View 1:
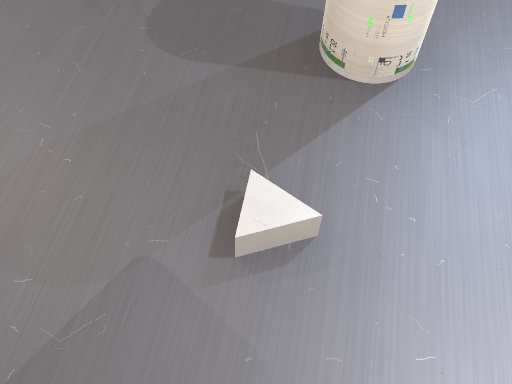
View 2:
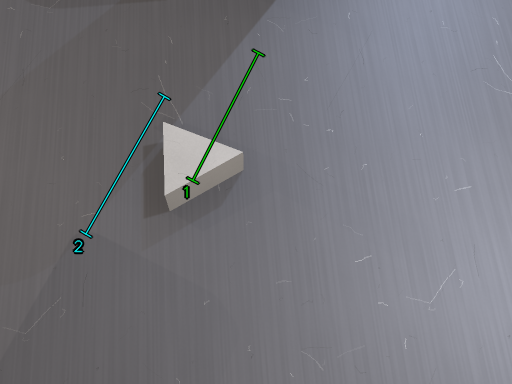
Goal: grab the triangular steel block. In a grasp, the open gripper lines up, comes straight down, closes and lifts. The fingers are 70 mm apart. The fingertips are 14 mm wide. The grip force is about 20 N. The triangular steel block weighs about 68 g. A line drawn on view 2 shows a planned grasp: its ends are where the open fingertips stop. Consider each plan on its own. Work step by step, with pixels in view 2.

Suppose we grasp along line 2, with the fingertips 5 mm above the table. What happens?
Open fingertips: [85, 234] and [164, 96]
Way in: clear.
Between the pads: nothing. They close 2 mm to the side of it.
Answer: The fingers miss it, and close on air.

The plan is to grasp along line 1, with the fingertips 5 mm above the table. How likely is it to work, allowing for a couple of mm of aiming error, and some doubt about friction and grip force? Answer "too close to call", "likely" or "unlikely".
Open fingertips: [192, 180] and [258, 52]
Way in: a finger hits the triangular steel block at [203, 174].
Answer: unlikely
